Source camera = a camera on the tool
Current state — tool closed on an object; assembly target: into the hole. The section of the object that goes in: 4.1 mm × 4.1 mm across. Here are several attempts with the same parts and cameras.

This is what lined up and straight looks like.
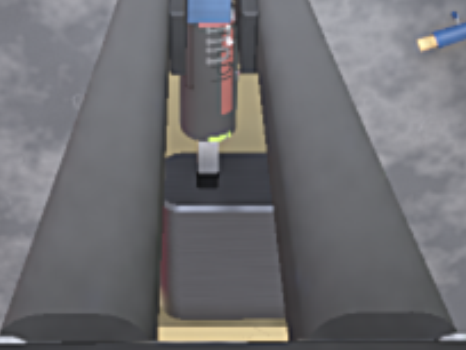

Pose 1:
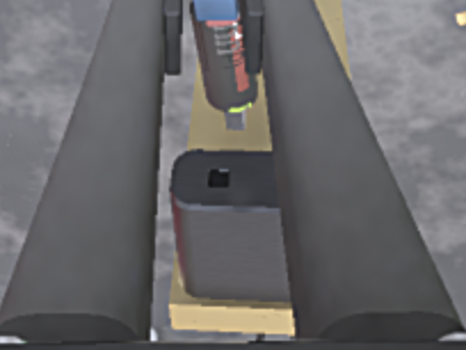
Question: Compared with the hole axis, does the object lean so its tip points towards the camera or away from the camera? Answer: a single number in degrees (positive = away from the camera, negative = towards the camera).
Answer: +7

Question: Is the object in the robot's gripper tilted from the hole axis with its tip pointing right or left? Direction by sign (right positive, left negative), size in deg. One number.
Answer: +4

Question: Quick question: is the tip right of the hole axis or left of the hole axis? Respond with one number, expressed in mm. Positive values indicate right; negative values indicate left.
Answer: +4.6
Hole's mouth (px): (218, 178)
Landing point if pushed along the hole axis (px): (237, 150)

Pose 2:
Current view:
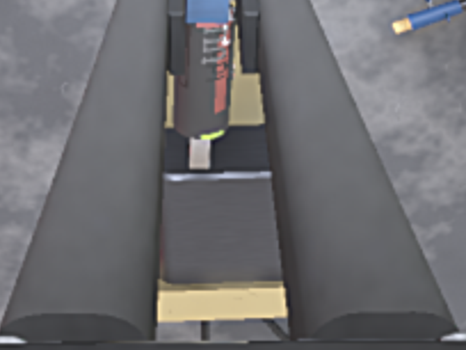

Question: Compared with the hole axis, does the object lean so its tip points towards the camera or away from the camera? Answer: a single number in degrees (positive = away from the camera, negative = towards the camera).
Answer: +1

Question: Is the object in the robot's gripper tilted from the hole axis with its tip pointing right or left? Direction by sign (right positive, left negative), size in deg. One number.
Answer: -2

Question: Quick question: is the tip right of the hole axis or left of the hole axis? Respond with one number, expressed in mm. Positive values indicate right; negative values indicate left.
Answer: +0.1
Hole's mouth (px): (198, 150)
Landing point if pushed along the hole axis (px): (198, 181)

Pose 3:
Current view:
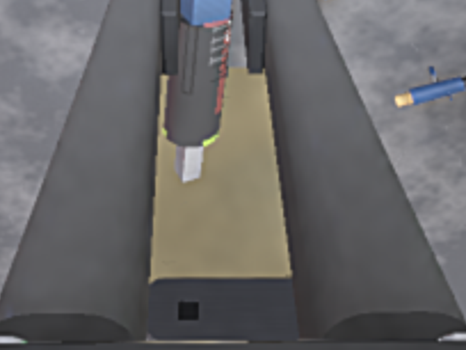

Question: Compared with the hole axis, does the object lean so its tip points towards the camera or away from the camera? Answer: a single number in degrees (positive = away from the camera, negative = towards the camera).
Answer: -10

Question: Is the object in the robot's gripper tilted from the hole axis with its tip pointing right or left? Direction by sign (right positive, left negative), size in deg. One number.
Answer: -5
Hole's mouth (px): (188, 310)
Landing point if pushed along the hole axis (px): (188, 296)
